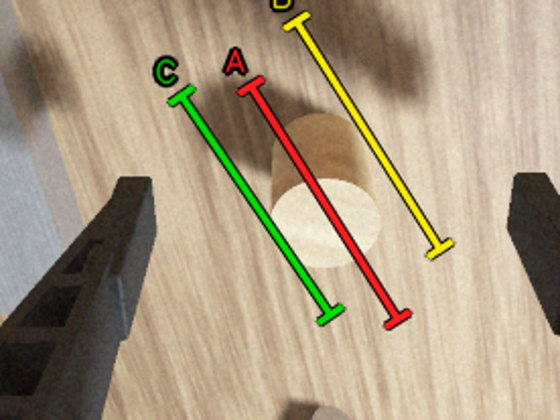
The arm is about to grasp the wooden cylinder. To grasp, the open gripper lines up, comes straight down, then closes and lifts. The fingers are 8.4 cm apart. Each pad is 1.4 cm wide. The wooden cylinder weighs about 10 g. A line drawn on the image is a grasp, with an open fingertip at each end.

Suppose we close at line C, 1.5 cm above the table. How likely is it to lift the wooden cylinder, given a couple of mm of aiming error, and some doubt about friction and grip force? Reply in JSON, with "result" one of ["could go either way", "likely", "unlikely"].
{"result": "unlikely"}
